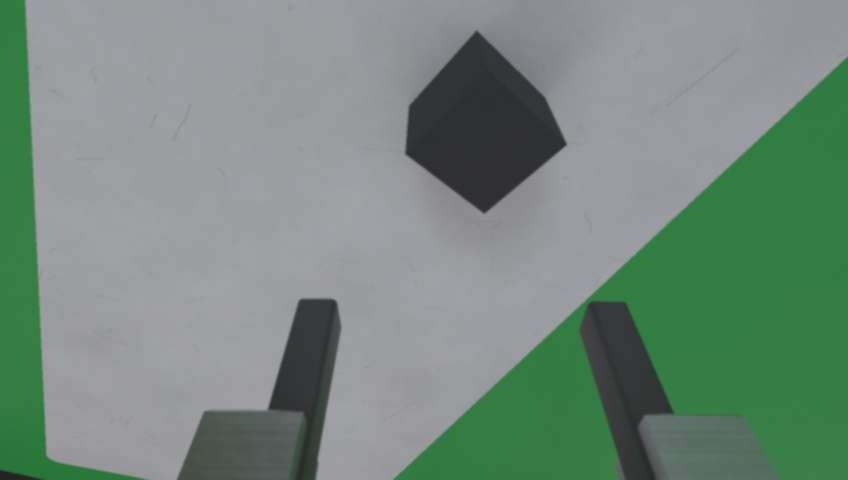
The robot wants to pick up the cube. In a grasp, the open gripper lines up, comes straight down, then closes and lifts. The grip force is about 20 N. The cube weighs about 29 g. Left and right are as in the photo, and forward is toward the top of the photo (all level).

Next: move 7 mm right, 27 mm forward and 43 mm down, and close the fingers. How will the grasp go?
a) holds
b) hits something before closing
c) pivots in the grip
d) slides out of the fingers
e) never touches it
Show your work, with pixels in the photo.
Open fingertips: [370, 156] and [588, 158]
Their height above the table: 15 mm
Way in: clear.
The fingers overlap it by 16 mm from their tips.
They meet a corner or a slope.
That's too steep for friction to hold.
Answer: d
